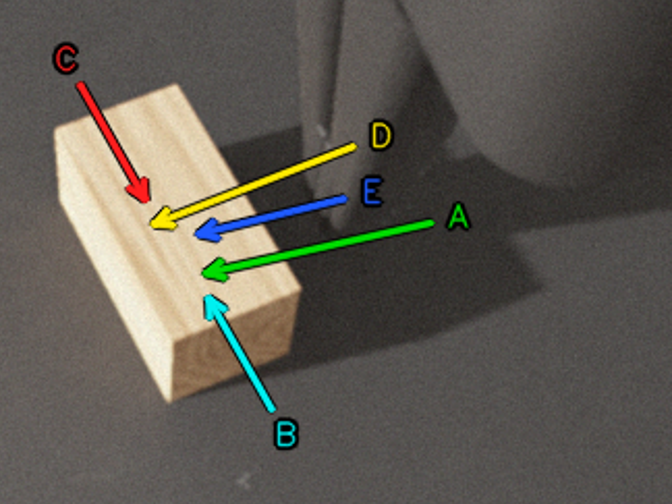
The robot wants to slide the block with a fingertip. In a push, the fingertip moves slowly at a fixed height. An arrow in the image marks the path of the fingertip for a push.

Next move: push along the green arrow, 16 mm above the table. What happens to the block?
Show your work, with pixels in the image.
The push goes from (430, 223) to (206, 273).
In the image, it goes mostly left.
The center of mass is at (172, 242). Projected to the push's height, it's at (173, 232).
The push's line passes below the center of mass.
Pushing left, below the center of mass, turns it clockwise.
Answer: It slides, and turns clockwise by about 25° (seen from above).
